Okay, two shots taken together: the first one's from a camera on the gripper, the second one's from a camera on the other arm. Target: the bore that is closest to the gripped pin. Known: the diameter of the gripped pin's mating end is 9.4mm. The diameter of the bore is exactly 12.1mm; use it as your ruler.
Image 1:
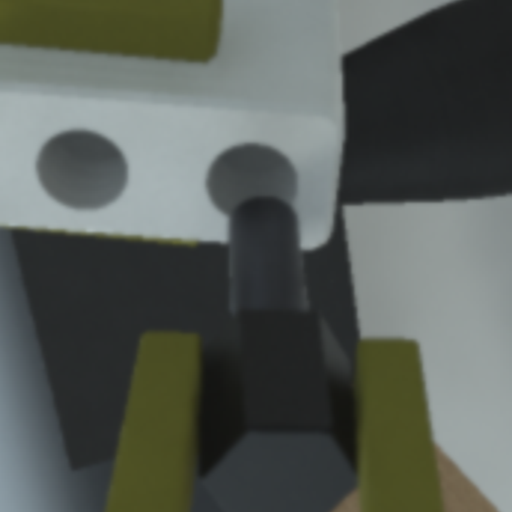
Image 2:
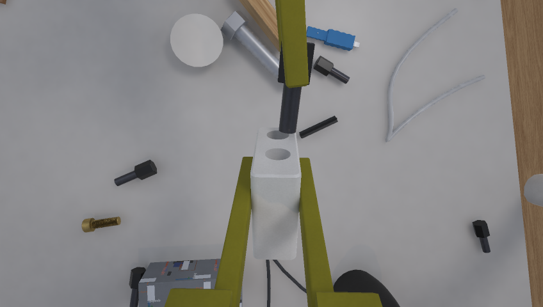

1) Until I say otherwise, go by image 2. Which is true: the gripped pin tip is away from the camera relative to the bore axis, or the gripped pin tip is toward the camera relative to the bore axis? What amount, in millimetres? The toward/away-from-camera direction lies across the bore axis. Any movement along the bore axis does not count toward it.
Away, 2.0 mm
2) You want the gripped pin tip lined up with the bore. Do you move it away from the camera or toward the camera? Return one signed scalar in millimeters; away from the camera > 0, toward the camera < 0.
-2.0
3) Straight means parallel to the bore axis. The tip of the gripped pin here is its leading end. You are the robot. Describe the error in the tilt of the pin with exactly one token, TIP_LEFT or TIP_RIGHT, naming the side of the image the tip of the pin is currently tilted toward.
TIP_LEFT
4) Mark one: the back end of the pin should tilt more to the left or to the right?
left
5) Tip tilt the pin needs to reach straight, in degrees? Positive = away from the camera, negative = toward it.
+5°
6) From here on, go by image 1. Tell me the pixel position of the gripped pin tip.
(263, 224)
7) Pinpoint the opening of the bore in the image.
(252, 183)
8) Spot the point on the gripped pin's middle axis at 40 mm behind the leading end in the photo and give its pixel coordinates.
(280, 445)
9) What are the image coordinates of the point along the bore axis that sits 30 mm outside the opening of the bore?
(243, 319)
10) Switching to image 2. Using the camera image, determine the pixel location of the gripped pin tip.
(287, 130)
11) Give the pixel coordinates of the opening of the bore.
(277, 134)
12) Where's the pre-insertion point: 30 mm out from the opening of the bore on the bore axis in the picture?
(278, 78)
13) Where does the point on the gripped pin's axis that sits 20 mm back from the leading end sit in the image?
(291, 93)
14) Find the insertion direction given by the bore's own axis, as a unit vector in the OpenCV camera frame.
[-0.01, 0.89, 0.46]
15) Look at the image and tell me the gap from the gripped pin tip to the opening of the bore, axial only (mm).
1.7 mm
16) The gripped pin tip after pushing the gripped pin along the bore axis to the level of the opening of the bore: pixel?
(287, 133)
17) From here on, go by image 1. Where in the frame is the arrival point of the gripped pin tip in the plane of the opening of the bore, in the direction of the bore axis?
(263, 218)
